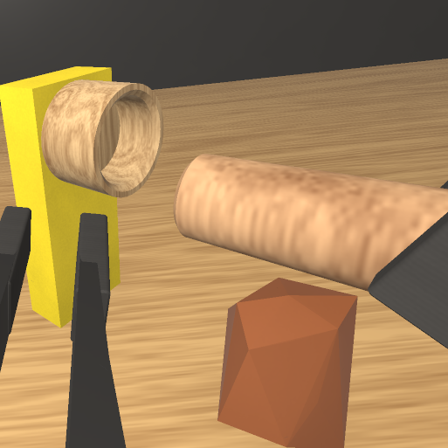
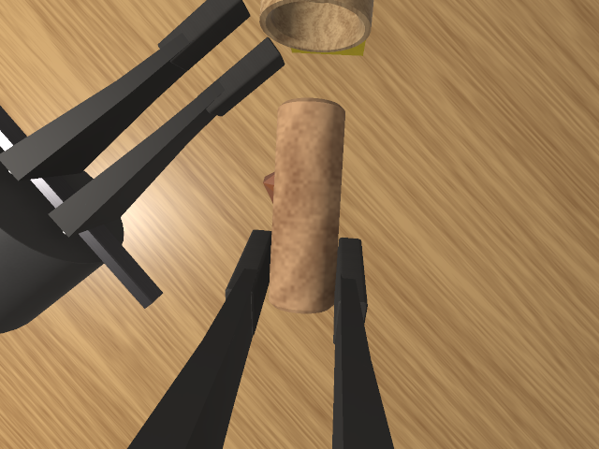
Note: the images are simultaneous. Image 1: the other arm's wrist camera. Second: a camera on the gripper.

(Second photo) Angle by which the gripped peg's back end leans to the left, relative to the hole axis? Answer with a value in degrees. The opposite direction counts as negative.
-2
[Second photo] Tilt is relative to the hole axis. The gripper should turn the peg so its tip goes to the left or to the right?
So the tip goes to the right.
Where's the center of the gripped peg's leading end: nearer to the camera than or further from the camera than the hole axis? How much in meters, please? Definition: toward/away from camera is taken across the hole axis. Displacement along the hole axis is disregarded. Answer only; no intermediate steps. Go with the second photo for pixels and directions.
0.0131 m further
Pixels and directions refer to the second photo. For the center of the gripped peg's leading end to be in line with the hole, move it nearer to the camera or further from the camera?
nearer
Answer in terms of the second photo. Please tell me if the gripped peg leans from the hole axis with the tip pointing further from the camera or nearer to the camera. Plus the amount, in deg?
1 degree further
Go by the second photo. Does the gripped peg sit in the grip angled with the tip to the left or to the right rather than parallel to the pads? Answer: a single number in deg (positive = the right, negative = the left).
-2
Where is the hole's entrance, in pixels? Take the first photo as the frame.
(131,142)
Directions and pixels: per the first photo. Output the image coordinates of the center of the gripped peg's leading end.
(192,194)
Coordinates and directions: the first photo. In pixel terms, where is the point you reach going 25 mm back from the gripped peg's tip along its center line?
(280,214)
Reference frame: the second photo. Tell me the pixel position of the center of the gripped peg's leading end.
(311,106)
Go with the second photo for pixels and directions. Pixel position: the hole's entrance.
(315,29)
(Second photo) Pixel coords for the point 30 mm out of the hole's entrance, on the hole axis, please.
(307,118)
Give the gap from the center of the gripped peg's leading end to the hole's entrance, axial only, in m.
0.0225
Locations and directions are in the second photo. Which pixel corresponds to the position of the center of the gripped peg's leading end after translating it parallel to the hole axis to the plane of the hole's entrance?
(316,46)
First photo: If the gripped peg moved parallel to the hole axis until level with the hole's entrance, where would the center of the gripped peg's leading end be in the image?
(132,179)
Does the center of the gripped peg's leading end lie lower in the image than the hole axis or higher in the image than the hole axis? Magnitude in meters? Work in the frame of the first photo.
0.0120 m lower
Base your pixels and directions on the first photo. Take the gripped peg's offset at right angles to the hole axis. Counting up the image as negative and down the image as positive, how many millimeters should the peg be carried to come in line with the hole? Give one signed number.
-12.0 mm
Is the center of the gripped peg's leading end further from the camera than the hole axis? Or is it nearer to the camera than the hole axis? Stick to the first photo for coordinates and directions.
further
